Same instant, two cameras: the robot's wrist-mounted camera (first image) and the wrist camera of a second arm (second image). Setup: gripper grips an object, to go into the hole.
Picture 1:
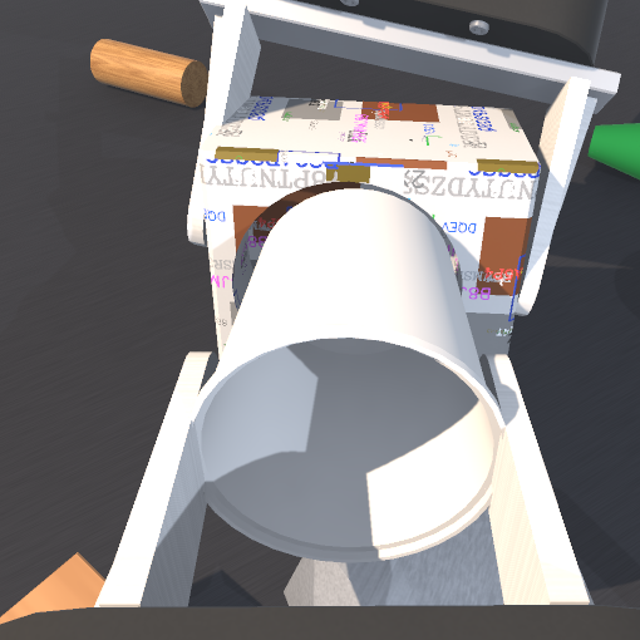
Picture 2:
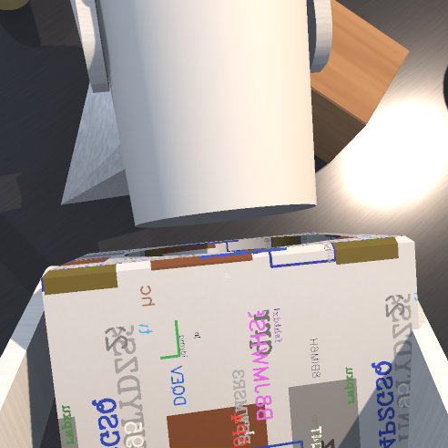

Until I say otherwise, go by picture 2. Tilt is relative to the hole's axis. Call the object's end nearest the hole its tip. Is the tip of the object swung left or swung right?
It's swung right.

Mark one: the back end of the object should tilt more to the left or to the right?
right

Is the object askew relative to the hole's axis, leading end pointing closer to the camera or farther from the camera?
closer

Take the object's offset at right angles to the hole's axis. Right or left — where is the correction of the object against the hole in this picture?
Right

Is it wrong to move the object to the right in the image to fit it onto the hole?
No

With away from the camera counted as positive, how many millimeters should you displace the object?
8.8 mm

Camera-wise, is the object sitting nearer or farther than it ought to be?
nearer
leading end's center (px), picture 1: (355, 278)
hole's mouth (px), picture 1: (347, 292)
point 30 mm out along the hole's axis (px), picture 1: (340, 355)
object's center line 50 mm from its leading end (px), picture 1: (349, 411)
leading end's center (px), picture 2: (226, 216)
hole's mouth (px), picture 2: (232, 244)
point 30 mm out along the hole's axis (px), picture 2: (223, 138)
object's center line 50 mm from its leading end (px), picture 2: (204, 27)
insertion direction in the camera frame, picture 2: [0.09, 0.99, 0.10]
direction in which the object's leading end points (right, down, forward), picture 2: [0.11, 0.99, 0.05]
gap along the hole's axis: 8.1 mm
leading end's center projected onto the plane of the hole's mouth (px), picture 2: (228, 246)
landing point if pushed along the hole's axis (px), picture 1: (356, 264)

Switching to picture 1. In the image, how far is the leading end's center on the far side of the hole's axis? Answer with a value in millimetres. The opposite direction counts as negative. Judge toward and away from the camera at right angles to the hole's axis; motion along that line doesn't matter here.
-8.7
